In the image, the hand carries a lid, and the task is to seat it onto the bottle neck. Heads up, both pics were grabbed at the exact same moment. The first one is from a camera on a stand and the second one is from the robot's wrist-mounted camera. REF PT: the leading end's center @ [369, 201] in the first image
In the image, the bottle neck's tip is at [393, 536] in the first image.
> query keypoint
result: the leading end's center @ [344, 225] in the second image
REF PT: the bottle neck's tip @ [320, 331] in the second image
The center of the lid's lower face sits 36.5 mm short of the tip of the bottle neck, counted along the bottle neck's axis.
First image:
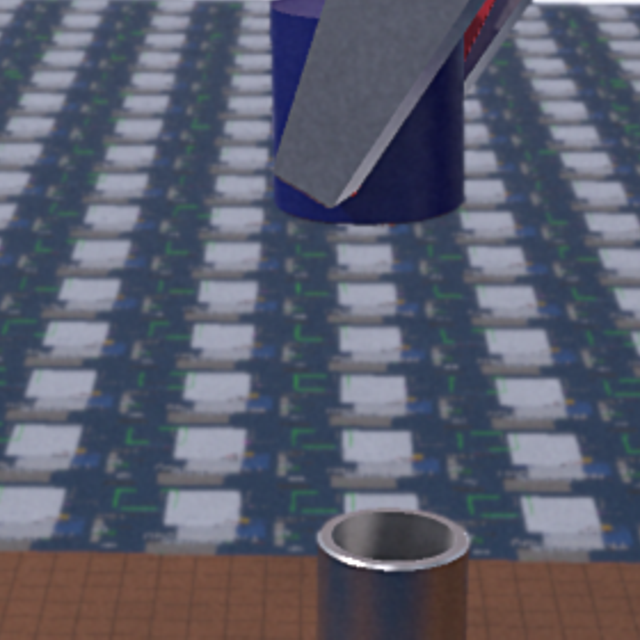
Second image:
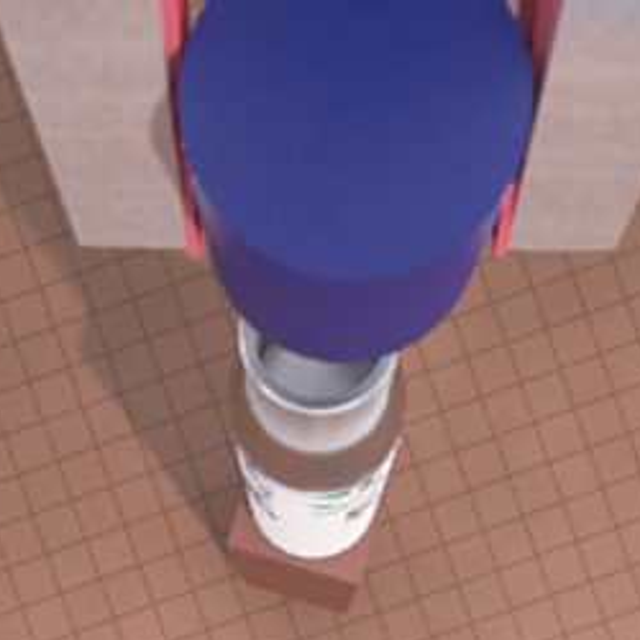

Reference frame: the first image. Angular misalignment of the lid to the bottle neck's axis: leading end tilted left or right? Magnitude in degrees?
2 degrees right
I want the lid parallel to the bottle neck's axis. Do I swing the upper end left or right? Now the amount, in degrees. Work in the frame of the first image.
2 degrees right
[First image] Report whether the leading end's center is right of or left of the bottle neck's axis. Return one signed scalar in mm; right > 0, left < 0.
-3.3
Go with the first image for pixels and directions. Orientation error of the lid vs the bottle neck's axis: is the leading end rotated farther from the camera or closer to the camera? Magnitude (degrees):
1 degree closer
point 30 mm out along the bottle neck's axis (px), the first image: [400, 262]
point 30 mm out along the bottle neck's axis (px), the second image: [324, 216]
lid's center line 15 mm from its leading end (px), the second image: [351, 140]
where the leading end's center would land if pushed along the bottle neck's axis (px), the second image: [332, 362]
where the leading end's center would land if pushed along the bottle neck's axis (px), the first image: [362, 536]
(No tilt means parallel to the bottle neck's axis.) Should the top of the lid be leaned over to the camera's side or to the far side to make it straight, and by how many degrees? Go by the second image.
To the far side, 2 degrees.
